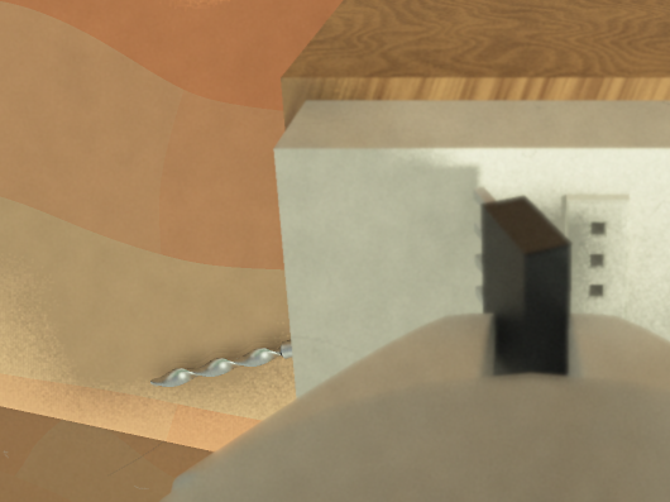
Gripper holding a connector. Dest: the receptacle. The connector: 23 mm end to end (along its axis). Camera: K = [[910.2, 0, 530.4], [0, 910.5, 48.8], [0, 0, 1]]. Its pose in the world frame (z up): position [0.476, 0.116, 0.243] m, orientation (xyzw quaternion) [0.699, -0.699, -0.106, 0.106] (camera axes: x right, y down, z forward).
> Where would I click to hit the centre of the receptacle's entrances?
[596, 291]

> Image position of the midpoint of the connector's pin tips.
[480, 258]

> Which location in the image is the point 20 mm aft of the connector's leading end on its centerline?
[538, 335]

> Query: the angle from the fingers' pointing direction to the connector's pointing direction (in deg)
25°

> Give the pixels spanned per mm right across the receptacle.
6.8

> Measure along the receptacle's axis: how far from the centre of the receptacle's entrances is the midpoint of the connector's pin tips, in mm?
3.6 mm

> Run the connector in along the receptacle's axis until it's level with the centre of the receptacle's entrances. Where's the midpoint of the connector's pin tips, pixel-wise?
[481, 245]

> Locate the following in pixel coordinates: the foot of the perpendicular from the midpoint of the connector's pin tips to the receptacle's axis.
[598, 305]

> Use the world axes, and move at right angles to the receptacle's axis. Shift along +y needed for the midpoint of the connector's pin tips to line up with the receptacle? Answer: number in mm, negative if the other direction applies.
-16.8

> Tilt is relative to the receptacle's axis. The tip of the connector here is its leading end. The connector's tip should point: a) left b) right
b

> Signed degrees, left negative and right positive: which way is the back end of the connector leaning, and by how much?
+24°

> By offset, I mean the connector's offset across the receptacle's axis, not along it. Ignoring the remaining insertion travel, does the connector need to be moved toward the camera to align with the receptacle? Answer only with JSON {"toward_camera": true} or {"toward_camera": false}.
{"toward_camera": false}

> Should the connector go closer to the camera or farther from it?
Farther

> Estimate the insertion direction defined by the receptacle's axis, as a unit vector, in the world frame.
[0.00, 0.00, -1.00]

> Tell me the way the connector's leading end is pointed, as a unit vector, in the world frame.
[0.00, 0.40, -0.91]

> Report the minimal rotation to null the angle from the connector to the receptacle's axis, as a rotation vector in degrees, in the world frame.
[-24, 0, 0]
